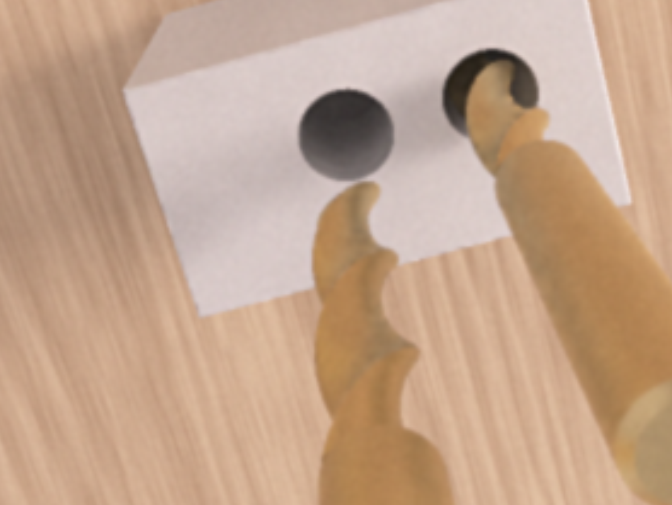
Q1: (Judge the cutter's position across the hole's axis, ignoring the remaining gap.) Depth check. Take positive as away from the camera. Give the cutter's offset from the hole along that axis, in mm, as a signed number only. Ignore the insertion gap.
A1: +5
